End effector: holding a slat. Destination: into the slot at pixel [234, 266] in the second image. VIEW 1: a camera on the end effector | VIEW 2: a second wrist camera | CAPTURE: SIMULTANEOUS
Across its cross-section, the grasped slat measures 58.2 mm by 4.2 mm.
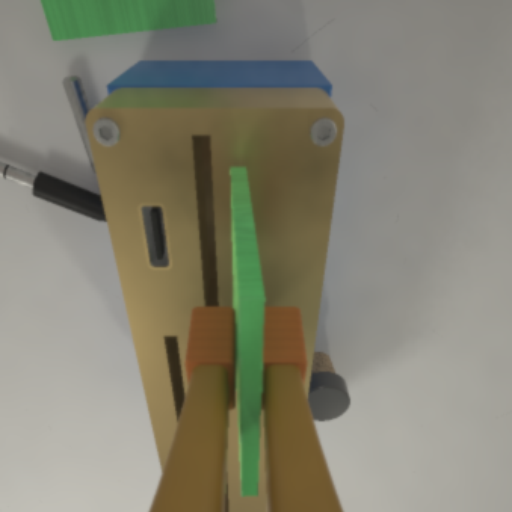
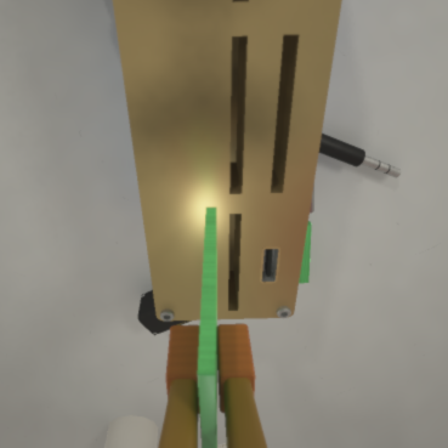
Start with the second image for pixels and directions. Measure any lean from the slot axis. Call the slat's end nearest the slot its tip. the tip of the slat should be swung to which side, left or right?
left
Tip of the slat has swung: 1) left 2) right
2
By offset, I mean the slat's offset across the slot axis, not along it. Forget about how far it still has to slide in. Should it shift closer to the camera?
No
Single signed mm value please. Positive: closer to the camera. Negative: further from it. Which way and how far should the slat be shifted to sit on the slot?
-7.3
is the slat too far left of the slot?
yes
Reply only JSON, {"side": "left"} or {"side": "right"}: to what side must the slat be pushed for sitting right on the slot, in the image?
{"side": "right"}
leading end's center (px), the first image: [239, 262]
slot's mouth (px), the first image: [207, 237]
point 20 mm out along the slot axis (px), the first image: [202, 271]
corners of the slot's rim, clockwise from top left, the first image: [191, 134], [210, 134], [219, 315], [205, 315]
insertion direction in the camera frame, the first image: [0.00, -0.64, 0.77]
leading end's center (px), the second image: [212, 261]
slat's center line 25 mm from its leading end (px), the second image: [211, 313]
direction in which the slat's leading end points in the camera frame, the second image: [0.04, -0.48, 0.88]
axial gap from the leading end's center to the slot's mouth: 3.3 mm
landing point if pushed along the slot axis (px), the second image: [211, 256]
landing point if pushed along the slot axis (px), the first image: [239, 257]
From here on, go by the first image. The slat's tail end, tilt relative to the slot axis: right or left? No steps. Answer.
right
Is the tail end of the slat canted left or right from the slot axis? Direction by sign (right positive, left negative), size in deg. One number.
3
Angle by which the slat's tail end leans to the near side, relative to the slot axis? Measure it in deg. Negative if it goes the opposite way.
0
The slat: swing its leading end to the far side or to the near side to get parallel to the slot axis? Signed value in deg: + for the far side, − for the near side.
0
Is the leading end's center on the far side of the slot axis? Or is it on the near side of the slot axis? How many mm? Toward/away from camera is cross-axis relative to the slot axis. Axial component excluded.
5.6 mm to the far side
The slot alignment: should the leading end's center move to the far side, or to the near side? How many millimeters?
5.6 mm to the near side
